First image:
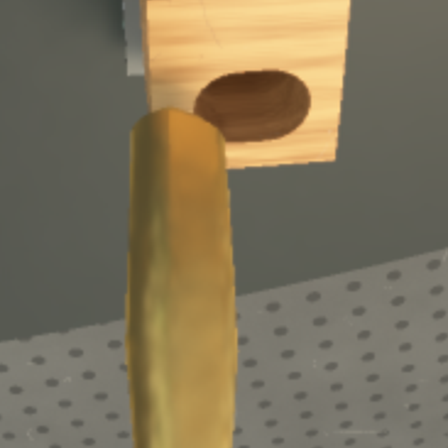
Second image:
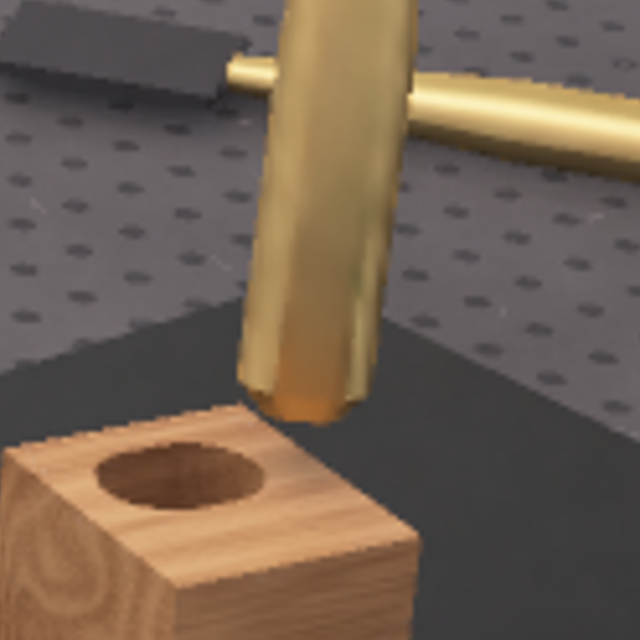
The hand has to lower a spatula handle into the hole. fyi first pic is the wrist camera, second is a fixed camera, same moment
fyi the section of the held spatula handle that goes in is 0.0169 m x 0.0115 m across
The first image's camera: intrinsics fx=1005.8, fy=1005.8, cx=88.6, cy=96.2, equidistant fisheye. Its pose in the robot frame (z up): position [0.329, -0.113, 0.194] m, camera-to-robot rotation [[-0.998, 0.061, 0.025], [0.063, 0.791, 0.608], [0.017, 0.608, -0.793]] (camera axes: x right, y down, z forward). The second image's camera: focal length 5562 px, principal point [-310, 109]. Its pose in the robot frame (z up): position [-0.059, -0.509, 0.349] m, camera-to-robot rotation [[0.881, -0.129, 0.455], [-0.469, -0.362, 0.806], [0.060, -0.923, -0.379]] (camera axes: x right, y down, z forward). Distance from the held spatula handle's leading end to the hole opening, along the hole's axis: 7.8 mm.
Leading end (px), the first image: [177, 124]
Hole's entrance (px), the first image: [252, 107]
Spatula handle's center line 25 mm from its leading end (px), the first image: [180, 231]
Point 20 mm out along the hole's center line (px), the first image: [269, 179]
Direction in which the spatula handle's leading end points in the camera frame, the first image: [0.05, -0.66, 0.75]
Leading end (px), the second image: [300, 412]
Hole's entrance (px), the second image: [180, 476]
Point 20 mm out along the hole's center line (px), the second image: [195, 328]
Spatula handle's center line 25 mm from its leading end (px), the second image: [325, 220]
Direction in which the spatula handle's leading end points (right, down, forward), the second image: [-0.09, 0.95, 0.29]
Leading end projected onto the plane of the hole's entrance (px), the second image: [294, 469]
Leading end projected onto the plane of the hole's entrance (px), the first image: [174, 97]
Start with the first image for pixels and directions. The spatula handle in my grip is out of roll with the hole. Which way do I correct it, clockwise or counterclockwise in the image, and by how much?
Counterclockwise, by 28°.
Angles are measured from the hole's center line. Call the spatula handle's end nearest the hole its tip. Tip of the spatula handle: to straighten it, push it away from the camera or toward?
Away
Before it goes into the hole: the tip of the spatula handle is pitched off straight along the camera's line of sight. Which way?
Toward the lens
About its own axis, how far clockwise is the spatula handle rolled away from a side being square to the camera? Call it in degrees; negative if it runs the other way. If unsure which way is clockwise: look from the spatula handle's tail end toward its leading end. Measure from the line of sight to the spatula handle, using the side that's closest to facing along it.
28
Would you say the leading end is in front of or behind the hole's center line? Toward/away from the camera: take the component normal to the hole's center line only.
In front
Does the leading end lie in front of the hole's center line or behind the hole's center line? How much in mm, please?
5.8 mm in front
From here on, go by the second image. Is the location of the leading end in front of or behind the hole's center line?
Behind
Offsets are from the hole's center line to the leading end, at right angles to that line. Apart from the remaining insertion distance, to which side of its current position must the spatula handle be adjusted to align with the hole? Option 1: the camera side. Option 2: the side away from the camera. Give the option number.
1
